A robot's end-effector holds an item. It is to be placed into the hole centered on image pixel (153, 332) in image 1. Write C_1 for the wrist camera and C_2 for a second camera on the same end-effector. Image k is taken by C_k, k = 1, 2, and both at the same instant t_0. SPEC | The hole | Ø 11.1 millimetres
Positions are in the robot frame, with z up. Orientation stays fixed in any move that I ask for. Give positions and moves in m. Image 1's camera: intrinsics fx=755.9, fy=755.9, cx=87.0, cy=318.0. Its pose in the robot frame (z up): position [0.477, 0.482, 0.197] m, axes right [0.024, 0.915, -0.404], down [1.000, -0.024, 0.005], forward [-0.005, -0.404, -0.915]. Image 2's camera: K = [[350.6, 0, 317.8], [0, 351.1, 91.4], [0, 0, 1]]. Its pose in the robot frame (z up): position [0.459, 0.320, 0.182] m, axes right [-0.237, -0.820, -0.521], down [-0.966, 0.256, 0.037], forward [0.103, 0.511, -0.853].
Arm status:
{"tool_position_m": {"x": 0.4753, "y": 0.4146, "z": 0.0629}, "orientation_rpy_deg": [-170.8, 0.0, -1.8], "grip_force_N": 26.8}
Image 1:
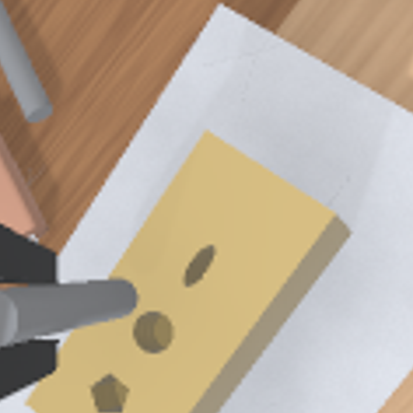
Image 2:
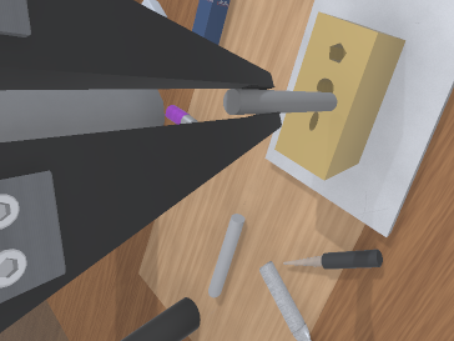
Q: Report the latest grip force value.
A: 26.8 N

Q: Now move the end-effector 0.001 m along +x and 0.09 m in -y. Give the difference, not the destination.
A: {"x": 0.0010, "y": -0.0900, "z": 0.0000}
